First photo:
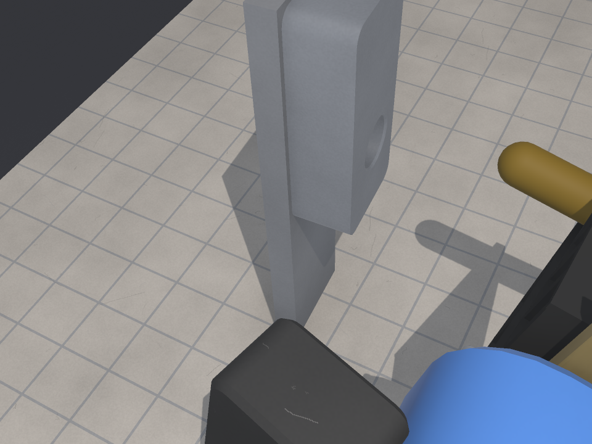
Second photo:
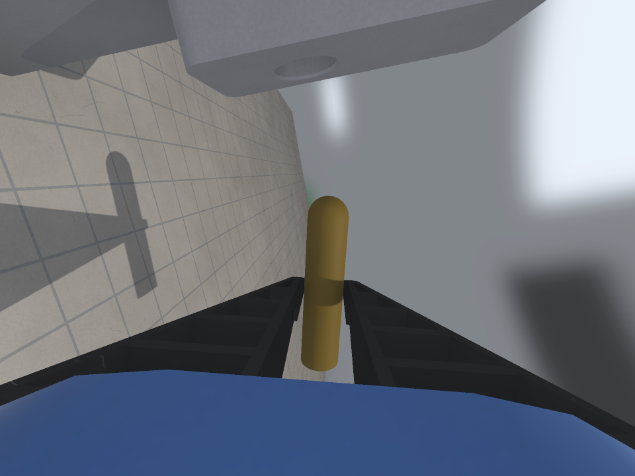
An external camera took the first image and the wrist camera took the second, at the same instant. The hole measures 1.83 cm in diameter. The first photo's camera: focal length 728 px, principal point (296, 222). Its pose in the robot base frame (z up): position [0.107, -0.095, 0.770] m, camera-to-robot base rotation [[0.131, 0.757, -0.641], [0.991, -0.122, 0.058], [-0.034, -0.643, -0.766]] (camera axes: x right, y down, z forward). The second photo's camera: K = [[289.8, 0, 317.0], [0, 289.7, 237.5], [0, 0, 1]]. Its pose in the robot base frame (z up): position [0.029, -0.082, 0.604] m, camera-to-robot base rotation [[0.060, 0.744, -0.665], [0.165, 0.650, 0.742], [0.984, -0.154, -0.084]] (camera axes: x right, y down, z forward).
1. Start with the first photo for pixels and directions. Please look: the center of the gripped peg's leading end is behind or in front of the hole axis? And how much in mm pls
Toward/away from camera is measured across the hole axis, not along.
7.1 mm behind
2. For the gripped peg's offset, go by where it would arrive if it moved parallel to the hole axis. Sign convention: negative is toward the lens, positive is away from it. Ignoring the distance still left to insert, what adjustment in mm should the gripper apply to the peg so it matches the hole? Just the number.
-7.1
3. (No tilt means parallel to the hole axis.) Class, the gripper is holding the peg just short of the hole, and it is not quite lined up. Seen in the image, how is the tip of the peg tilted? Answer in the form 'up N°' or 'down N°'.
up 12°
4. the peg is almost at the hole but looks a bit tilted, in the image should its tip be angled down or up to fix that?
its tip should be angled down.
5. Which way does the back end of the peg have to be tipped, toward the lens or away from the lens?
Toward the lens
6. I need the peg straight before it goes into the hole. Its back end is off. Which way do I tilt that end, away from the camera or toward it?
Toward the camera.
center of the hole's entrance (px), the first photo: (376, 142)
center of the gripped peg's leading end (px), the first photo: (500, 154)
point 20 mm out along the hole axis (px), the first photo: (434, 159)
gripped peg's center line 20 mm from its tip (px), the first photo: (557, 183)
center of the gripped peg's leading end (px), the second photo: (329, 196)
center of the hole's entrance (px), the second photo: (305, 69)
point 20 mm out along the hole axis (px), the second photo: (317, 140)
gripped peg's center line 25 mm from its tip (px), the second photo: (325, 262)
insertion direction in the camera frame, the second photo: [-0.17, -0.95, -0.26]
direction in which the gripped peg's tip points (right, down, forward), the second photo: [0.05, -0.98, -0.21]
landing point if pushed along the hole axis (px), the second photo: (310, 78)
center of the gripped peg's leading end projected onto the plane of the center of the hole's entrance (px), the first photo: (387, 121)
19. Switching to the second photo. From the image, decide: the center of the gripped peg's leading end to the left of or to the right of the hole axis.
right
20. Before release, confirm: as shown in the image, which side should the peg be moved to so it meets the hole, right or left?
Left
